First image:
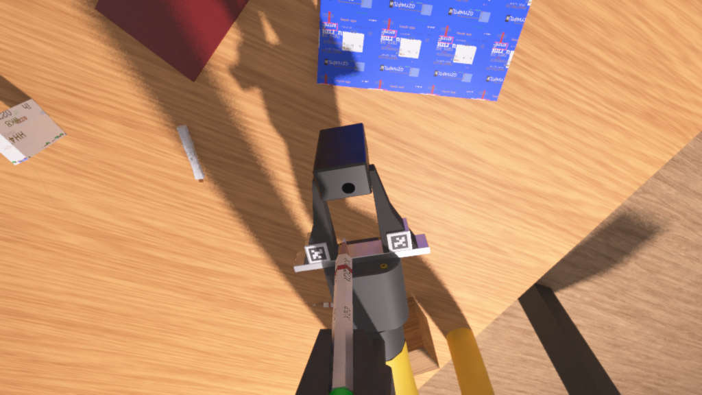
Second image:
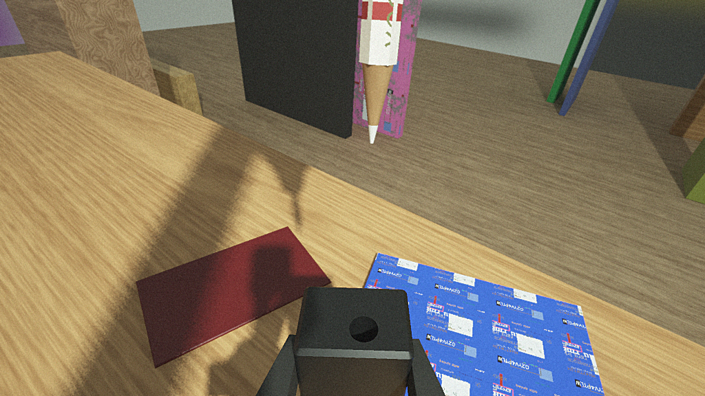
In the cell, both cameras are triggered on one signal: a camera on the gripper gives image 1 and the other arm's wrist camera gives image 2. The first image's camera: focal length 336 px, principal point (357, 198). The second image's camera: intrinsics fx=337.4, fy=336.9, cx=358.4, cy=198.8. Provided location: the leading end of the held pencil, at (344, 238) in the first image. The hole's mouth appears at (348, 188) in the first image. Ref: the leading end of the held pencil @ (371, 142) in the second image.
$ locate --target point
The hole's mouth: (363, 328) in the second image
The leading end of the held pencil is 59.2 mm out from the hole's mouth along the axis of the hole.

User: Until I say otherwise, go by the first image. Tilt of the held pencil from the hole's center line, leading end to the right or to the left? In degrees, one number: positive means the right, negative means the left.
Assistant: 0

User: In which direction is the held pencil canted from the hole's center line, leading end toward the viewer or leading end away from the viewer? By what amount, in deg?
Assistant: away, 8 deg

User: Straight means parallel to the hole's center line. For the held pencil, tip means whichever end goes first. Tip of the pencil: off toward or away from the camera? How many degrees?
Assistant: Away, 8°

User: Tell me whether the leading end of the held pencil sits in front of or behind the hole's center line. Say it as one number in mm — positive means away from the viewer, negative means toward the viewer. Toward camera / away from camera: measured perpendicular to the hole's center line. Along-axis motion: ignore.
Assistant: -8.6

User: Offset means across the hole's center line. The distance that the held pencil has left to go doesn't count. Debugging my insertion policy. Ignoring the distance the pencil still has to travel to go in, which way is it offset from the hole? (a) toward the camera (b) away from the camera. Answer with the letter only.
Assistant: a

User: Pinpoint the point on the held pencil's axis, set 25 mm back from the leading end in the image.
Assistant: (343, 270)

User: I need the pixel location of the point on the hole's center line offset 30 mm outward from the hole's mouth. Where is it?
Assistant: (348, 216)

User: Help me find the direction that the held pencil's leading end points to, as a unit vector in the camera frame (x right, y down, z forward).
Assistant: [-0.02, -0.46, 0.89]

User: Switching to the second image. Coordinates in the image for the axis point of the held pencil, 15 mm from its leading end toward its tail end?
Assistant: (377, 73)

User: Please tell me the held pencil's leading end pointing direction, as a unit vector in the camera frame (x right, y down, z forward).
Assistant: [-0.06, 0.88, 0.47]

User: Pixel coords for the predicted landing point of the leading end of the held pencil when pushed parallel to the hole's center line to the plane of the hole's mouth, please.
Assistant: (362, 304)

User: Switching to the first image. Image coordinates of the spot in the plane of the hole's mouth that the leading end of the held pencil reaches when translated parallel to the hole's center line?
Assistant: (345, 177)
